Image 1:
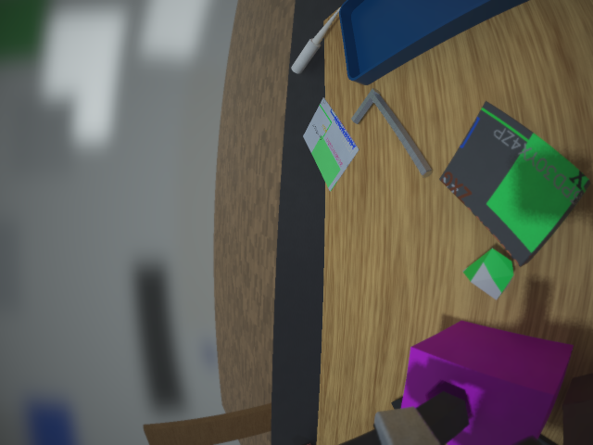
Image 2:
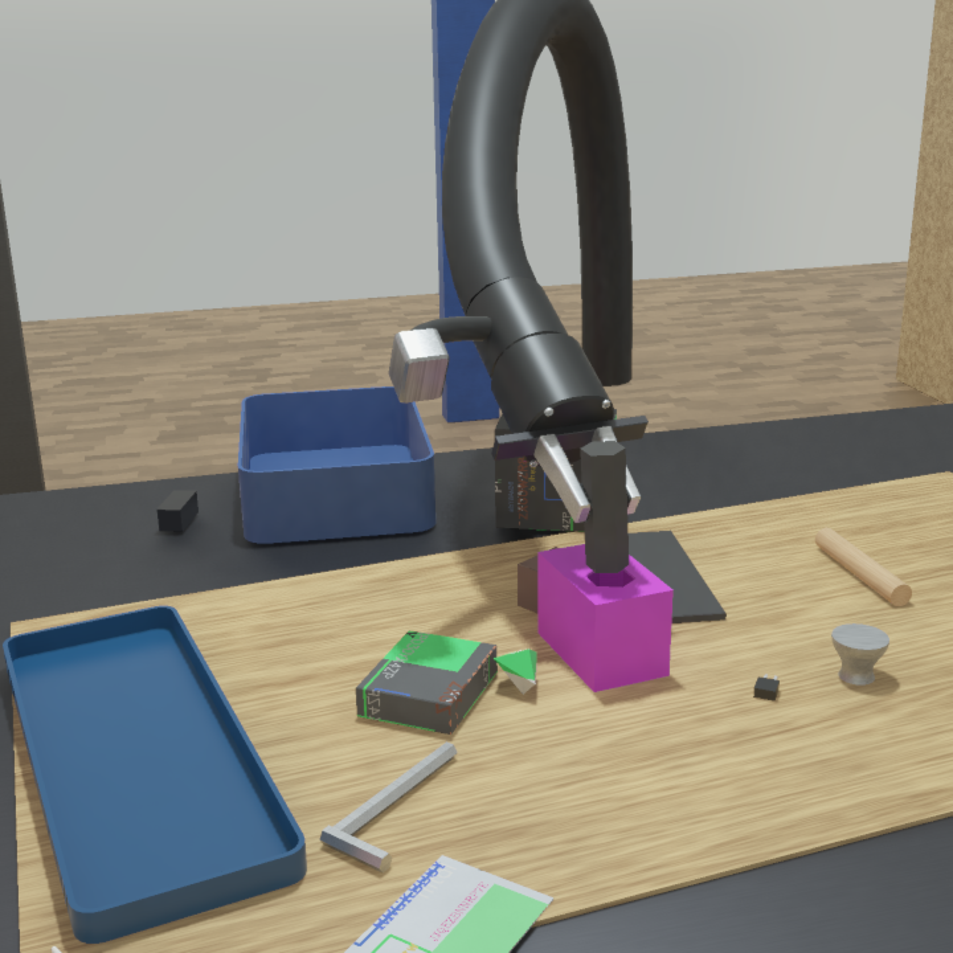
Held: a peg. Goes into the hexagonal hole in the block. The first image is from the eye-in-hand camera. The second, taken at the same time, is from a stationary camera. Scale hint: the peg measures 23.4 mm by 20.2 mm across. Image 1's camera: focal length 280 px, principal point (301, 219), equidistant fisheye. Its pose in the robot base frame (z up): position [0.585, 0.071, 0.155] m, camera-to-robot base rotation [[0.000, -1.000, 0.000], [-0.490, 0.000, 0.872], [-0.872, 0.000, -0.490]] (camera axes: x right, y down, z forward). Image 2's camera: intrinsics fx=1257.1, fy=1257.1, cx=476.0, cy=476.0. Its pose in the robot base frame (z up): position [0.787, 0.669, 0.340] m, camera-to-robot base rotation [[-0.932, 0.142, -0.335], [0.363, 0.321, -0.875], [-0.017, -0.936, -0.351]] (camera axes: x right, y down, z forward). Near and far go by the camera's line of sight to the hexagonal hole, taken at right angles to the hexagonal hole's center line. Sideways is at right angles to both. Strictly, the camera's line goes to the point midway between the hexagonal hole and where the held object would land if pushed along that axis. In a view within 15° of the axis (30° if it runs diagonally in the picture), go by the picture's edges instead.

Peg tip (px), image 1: (448, 414)
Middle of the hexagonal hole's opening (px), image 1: (447, 404)
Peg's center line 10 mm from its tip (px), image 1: (434, 423)
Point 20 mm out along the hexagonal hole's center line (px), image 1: (420, 425)
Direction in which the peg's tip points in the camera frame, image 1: [0.88, 0.07, 0.48]
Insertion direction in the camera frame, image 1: [0.87, 0.00, 0.49]
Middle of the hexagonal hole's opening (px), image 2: (610, 577)
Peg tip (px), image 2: (607, 564)
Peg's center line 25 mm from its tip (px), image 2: (605, 522)
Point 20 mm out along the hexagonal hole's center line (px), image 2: (611, 543)
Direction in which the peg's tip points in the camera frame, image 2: [0.08, 0.92, 0.38]
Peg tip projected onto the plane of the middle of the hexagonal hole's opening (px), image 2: (607, 574)
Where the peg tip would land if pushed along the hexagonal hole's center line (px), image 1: (454, 408)
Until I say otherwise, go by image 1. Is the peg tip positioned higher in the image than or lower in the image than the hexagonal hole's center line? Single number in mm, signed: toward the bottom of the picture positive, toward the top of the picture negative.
+3.8
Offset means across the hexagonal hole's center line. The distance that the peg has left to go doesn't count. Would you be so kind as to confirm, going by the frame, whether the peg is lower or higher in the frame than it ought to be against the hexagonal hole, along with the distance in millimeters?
Lower, 3.8 mm
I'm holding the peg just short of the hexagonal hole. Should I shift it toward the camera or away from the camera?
I should shift it away from the camera.
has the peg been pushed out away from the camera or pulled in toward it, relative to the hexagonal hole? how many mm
pulled in toward the camera, 2.0 mm
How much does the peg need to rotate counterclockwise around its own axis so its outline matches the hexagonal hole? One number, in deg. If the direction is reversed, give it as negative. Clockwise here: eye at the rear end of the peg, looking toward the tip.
0
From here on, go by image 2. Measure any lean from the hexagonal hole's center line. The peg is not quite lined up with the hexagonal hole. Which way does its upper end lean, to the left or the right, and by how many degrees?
To the left, 3°
